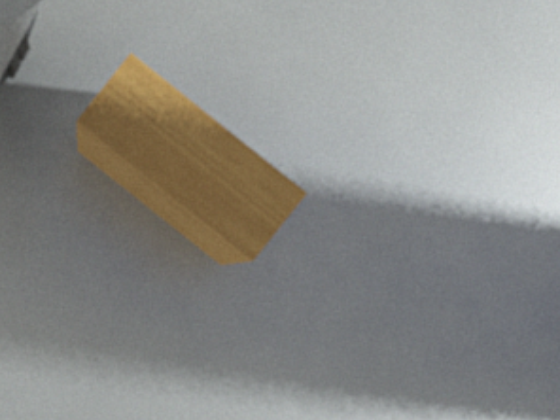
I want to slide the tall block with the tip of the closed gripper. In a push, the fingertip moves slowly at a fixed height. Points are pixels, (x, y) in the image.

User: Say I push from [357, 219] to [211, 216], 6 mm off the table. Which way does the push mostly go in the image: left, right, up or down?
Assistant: left

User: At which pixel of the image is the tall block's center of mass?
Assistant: [180, 169]

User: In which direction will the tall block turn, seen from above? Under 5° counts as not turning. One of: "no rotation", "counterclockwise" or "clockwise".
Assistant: clockwise
